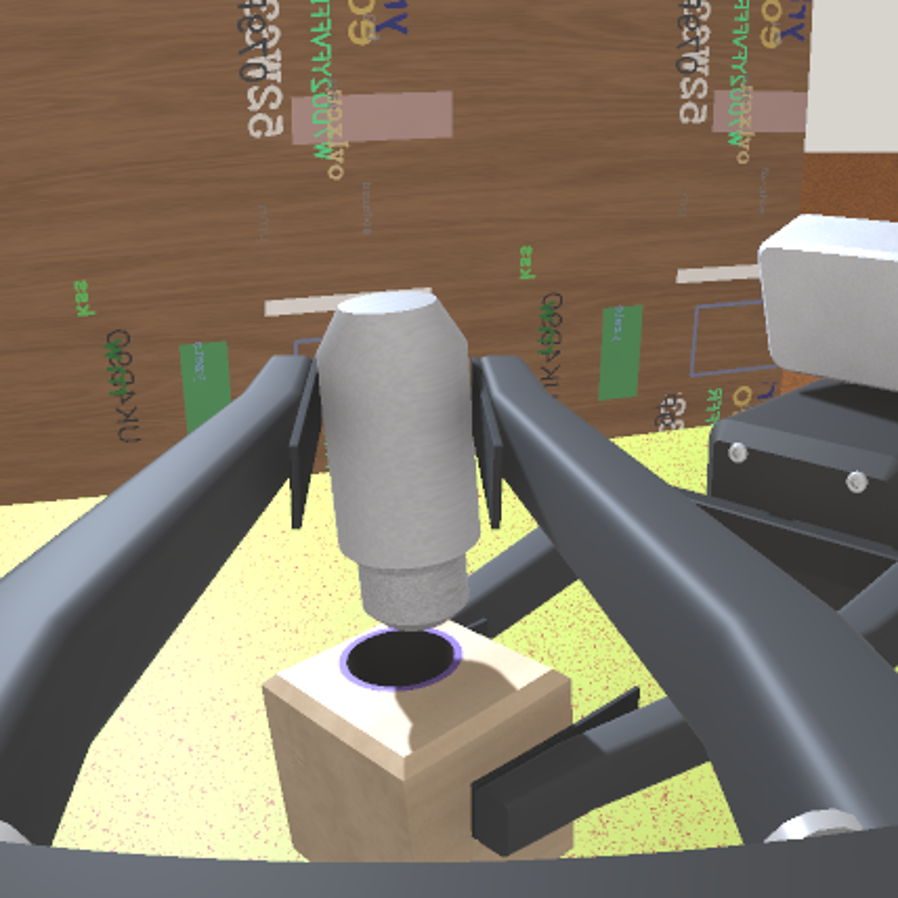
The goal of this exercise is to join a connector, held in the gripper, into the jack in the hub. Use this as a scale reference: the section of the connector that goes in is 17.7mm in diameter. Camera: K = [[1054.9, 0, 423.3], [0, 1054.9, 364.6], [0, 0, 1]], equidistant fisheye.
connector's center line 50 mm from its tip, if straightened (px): (388, 319)
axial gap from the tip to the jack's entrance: 8 mm
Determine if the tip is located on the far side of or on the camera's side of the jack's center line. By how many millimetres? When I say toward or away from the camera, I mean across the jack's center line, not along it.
0 mm
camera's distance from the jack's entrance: 18.0 cm
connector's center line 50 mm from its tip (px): (388, 318)
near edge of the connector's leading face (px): (419, 630)
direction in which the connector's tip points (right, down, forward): [0.08, 0.96, 0.27]
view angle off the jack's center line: 58°
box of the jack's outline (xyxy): [346, 629, 454, 687]
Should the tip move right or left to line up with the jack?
left
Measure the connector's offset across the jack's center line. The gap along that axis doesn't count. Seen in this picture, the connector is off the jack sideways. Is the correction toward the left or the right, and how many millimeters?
Toward the left, 3 mm
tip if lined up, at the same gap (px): (395, 616)
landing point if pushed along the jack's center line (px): (420, 653)
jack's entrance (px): (400, 657)
